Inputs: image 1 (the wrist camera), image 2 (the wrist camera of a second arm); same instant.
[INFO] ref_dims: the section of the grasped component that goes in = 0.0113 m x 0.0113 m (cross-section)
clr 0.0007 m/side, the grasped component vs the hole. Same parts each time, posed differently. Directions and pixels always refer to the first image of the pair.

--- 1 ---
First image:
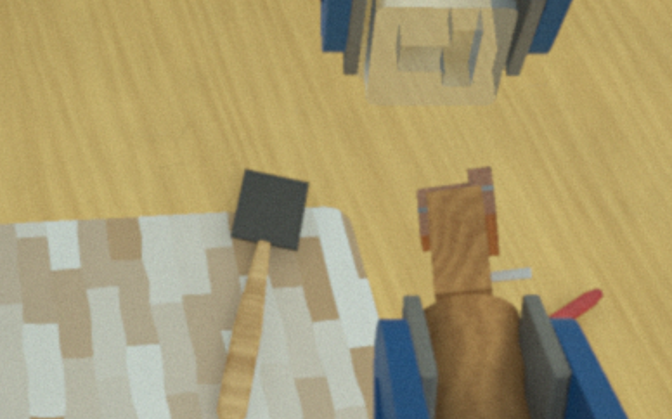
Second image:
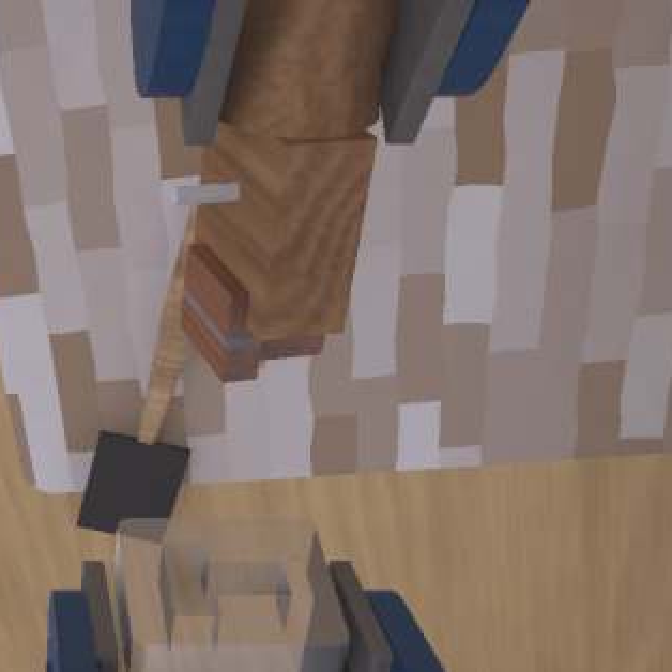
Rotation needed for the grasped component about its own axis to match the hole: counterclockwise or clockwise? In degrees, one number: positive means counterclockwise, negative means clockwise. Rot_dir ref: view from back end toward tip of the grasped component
-13
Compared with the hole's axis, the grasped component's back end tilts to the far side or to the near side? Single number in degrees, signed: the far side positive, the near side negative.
2
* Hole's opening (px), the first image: [438, 59]

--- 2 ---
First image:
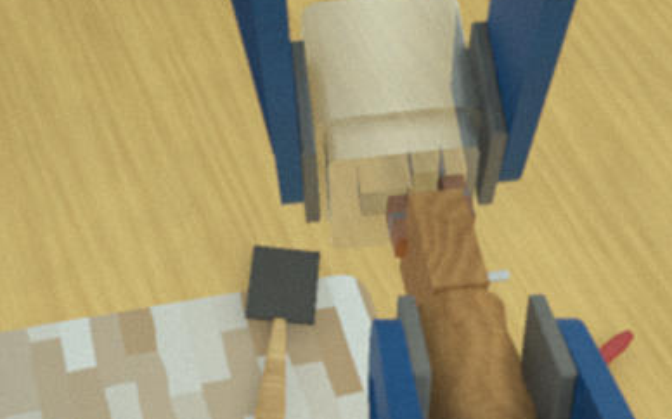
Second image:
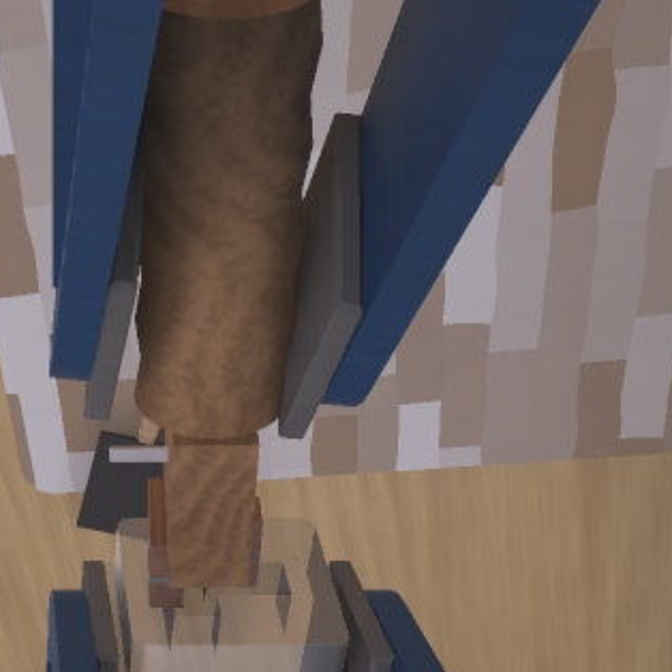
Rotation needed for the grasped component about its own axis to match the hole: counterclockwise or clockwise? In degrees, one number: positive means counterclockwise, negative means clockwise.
4
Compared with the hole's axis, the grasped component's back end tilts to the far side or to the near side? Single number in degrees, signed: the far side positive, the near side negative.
-1
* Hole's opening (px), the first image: [402, 201]
